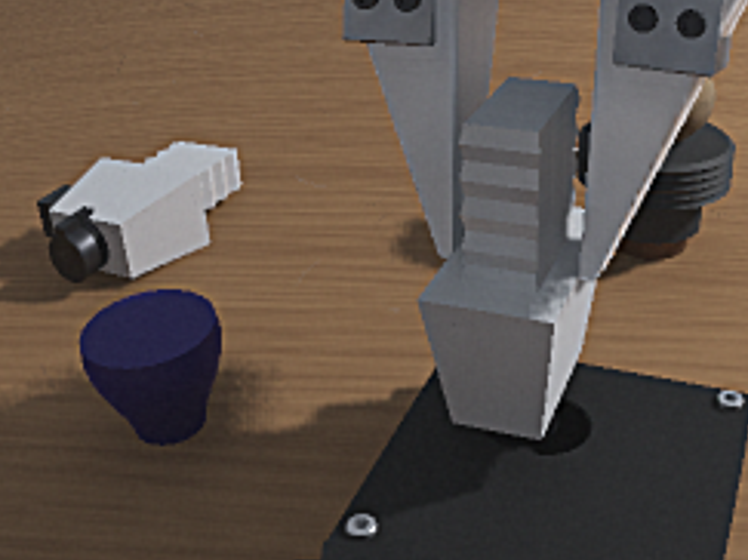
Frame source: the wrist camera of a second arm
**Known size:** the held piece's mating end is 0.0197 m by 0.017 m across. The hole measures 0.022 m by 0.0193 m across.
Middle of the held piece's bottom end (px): (519,423)
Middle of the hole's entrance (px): (545,424)
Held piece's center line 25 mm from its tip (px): (520,326)
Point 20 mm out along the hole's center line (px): (547,348)
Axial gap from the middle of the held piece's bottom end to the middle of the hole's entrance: 0.02 cm
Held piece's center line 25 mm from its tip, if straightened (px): (520,326)
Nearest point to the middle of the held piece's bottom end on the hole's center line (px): (545,423)
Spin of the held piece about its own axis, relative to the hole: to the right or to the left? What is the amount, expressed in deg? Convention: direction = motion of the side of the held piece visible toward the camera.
0°
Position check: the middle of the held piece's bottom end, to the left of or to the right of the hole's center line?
Left
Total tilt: 0°
